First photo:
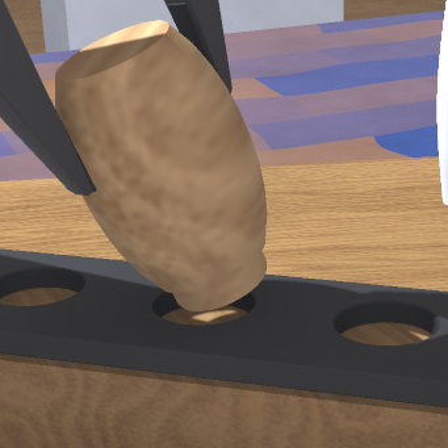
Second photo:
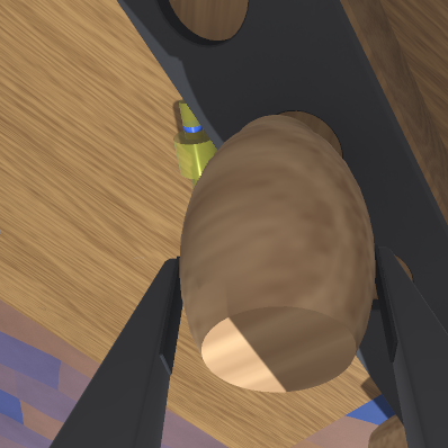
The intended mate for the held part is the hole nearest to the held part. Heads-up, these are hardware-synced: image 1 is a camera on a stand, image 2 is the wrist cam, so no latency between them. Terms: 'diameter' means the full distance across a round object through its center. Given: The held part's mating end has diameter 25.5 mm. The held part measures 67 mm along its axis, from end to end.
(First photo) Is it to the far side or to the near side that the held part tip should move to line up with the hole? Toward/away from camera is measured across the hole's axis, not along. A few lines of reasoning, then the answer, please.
The first photo: tip at (223, 284), hole at (204, 303)
The second photo: tip at (276, 154), hole at (298, 156)
Let g be the gap along the axis, d the offset away from the first photo's camera, and s the offset to the right in the first photo
s ≈ 5.2 mm
In the first photo it looks 4.6 mm out along the axis: 0.91 g + 0.4 d = 4.6
In the second photo it looks 3.1 mm out along the axis: 0.49 g + 0.87 d - 0.07 s = 3.1
Solving: g = 4.4 mm, d = 1.5 mm
=> Near side

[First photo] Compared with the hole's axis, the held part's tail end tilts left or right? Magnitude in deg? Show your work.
Tip at (223, 284)
50 mm back along its center line: (142, 113)
If it were straight, that would be at (213, 94)
The difference has a component of 72.4 px left
At about 4.16 px/mm, that's 72.4 / 4.16 = 17.4 mm
Its tail end leans asin(17.4 / 50) = 20° that way, so its tip points right
=> 20° left

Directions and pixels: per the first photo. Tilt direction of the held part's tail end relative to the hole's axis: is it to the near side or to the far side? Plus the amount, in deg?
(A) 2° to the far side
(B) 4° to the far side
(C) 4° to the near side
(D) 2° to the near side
C

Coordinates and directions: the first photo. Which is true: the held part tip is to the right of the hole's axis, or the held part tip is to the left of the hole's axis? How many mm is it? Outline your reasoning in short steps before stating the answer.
Tip at (223, 284), hole at (204, 303)
Gap along the axis ≈ 4.4 mm
Pushed straight in, it lands at (223, 299)
Its miss has a component of 20.0 px right
Scale that way ≈ 3.86 px/mm
Offset = 20.0 / 3.86 = 5.2 mm
=> 5.2 mm right
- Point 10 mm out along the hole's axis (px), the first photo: (201, 267)
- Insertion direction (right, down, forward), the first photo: [0.03, 0.91, 0.42]
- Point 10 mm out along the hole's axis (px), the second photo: (288, 171)
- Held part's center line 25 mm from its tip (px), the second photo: (277, 211)
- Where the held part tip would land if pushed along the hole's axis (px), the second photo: (281, 148)

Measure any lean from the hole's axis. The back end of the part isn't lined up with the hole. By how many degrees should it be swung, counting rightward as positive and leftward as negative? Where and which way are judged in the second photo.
-18°

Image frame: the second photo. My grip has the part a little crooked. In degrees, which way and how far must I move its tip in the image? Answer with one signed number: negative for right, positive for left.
-18°

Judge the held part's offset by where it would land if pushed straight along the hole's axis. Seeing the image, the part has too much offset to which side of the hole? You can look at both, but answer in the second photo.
The left

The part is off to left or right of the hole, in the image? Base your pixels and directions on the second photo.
Left
